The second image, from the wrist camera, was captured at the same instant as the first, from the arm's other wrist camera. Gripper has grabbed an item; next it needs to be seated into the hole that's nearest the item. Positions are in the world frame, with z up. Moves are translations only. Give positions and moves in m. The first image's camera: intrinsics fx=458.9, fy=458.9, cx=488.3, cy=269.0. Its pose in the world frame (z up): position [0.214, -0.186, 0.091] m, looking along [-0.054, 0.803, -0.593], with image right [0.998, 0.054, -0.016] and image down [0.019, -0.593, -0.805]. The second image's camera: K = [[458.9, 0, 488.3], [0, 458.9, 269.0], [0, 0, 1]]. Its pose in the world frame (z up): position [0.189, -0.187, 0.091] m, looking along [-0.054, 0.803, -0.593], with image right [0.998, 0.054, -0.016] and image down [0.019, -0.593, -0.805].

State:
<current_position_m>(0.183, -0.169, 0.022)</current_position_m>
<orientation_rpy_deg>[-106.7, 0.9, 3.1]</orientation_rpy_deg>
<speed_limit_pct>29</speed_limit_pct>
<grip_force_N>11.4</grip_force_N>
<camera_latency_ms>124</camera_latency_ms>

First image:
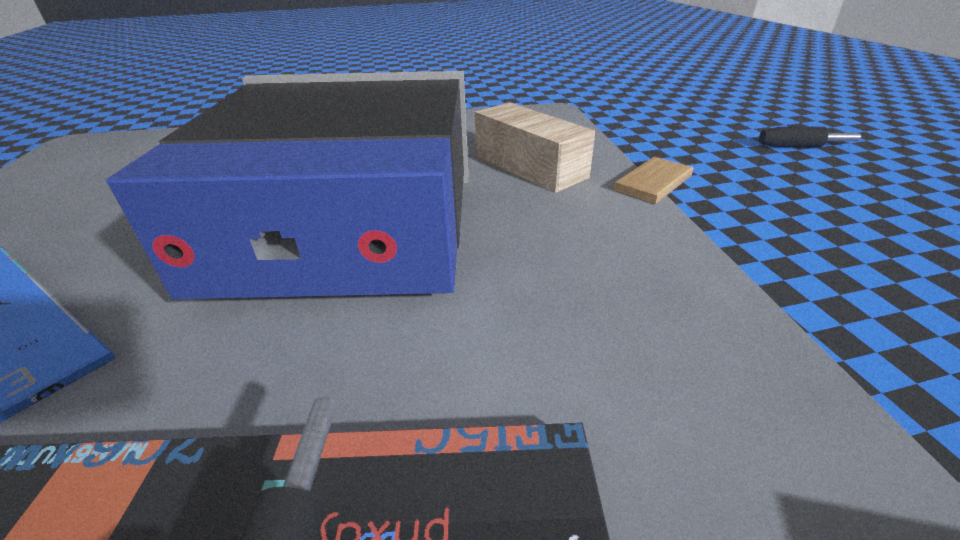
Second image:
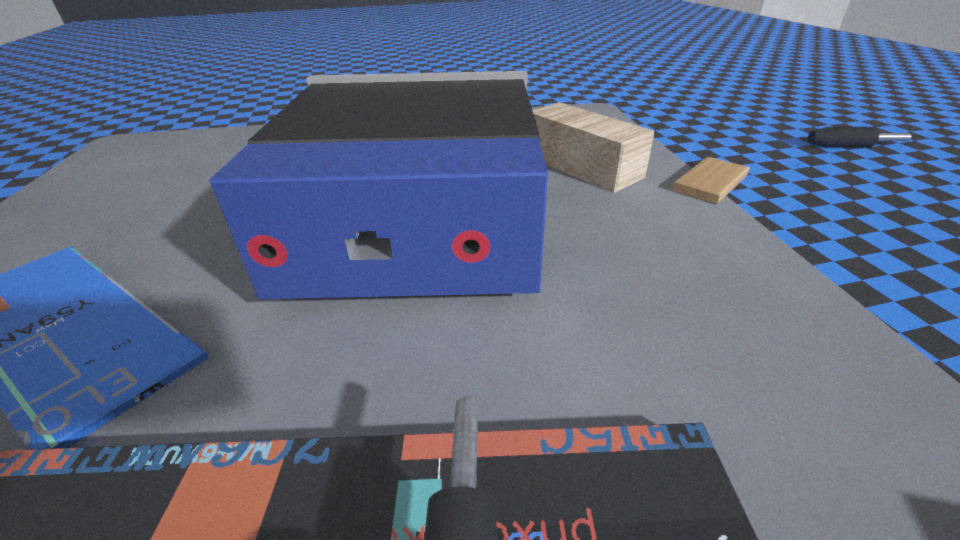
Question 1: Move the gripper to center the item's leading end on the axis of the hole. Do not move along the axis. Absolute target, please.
(0.183, -0.169, 0.021)

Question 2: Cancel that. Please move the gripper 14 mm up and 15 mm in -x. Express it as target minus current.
(-0.015, 0.000, 0.014)

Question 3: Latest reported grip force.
11.4 N
